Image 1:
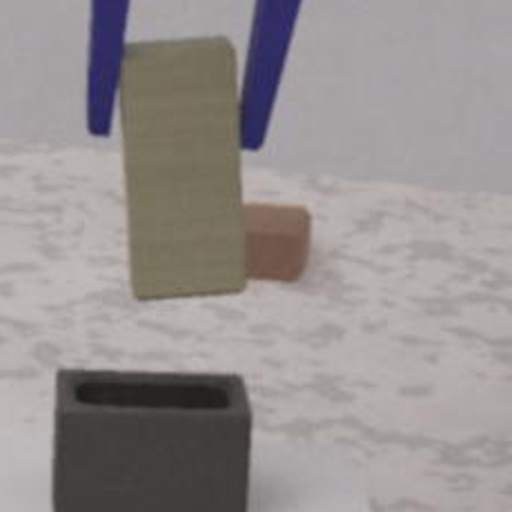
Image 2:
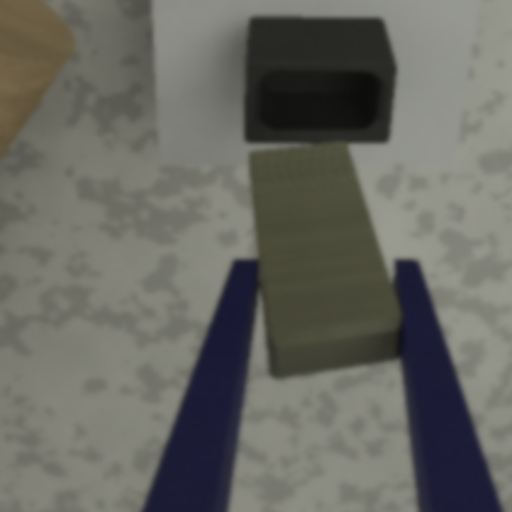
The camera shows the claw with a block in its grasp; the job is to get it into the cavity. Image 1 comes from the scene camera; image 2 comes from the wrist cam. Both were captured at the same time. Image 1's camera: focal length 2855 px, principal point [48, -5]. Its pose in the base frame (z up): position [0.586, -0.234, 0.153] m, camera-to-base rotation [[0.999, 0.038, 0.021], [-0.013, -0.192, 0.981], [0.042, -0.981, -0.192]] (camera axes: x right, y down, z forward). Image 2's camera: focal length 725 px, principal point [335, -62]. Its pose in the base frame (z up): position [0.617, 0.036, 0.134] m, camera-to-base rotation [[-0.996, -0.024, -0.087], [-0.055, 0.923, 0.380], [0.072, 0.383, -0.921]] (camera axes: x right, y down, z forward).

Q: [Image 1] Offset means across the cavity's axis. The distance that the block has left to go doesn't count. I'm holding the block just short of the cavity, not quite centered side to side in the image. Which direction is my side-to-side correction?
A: Leftward.
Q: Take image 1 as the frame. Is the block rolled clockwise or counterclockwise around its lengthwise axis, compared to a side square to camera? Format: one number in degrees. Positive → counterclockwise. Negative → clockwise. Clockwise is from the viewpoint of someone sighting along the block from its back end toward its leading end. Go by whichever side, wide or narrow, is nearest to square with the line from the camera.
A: 5
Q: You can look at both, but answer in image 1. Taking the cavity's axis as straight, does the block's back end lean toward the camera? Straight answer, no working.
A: yes
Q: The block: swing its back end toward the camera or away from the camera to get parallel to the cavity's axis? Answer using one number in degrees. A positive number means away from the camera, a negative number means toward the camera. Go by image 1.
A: 3
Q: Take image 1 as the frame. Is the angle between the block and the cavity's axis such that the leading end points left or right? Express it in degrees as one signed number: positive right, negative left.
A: 6
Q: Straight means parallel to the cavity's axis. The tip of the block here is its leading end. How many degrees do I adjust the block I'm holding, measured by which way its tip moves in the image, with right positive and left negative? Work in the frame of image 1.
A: -6°
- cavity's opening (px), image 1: [152, 390]
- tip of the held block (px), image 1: [188, 292]
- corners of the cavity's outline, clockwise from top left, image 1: [74, 373], [226, 378], [233, 408], [76, 402]
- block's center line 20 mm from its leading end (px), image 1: [180, 137]
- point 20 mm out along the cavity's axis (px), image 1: [160, 235]
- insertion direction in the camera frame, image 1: [-0.04, 0.98, 0.19]
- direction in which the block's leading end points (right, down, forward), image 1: [0.06, 0.97, 0.23]
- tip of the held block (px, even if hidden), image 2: [298, 159]
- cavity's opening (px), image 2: [319, 105]
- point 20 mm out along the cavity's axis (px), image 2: [327, 194]
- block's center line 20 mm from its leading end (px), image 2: [319, 266]
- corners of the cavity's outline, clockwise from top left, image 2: [259, 75], [382, 75], [376, 134], [258, 133]
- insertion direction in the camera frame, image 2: [-0.07, -0.38, 0.92]
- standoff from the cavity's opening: 13 mm
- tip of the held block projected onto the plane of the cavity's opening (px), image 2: [296, 105]
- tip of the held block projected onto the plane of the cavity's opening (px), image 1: [182, 391]
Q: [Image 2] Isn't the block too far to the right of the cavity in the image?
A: No
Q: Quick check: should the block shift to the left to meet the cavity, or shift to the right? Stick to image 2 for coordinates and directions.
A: It should shift to the right.
